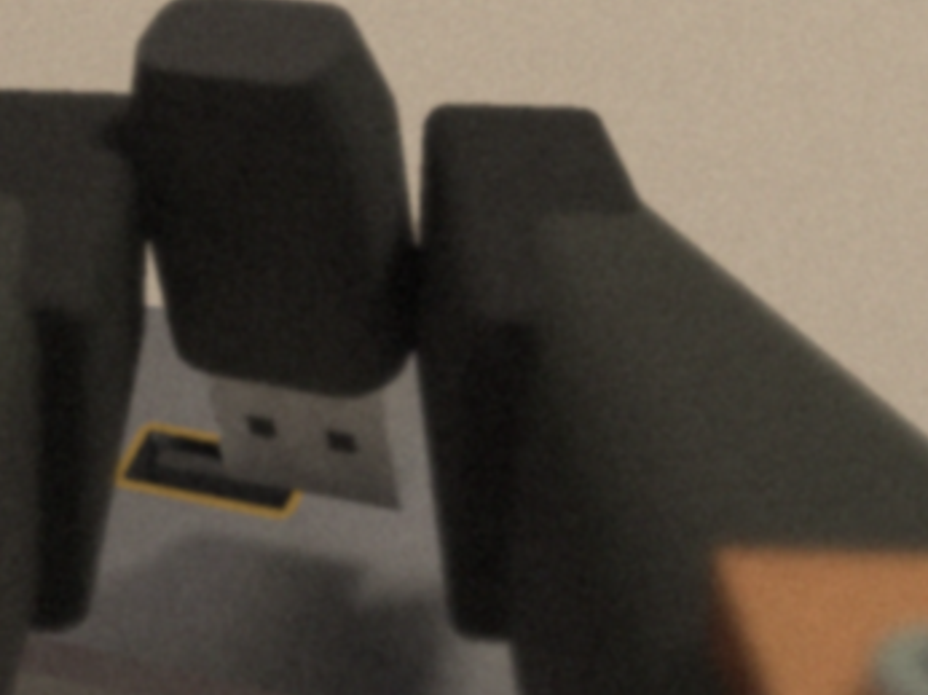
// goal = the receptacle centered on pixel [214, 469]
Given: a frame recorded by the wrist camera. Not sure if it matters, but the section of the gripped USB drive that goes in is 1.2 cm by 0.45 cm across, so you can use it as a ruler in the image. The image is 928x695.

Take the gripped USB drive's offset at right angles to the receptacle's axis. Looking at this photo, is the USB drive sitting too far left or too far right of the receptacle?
It's sitting too far right.
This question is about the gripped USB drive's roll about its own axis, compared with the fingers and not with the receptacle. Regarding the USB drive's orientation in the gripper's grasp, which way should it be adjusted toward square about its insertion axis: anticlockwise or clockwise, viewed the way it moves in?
Anticlockwise
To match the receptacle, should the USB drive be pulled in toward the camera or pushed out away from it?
Pushed out
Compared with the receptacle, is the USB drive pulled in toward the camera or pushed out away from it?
Pulled in
